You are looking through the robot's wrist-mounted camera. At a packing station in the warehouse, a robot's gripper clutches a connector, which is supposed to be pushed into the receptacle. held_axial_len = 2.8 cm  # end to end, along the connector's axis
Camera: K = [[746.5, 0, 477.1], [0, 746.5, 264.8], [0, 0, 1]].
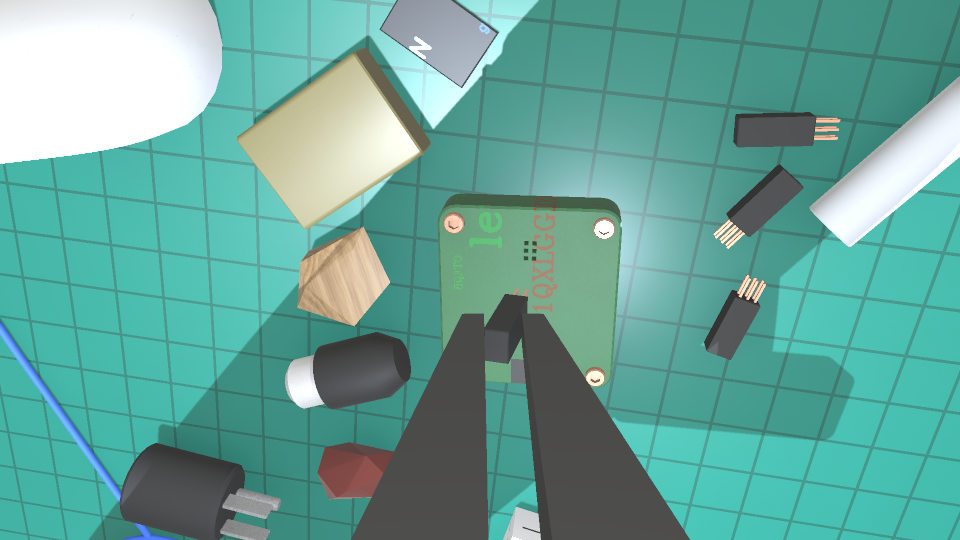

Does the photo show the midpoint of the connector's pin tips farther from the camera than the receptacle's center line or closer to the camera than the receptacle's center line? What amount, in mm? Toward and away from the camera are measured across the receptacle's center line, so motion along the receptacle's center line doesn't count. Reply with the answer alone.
Farther, 0.6 mm
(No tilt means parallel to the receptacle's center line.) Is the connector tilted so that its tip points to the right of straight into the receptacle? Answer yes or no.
yes
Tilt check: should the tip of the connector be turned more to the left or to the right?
left
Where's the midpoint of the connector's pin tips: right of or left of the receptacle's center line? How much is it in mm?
Right, 0.2 mm
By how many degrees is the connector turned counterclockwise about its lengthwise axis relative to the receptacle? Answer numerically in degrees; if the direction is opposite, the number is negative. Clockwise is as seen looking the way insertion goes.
-1
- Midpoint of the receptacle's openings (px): [530, 250]
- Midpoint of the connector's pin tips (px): [522, 299]
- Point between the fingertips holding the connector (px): [502, 321]
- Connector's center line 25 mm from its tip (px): [499, 340]
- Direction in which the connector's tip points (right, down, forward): [0.27, -0.36, 0.89]
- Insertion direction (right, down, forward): [0.13, -0.38, 0.91]
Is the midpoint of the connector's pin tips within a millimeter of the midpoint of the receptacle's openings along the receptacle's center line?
No
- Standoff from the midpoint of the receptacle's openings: 34.1 mm
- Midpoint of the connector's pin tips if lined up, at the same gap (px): [521, 297]
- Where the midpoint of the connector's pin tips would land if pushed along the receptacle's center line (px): [530, 252]
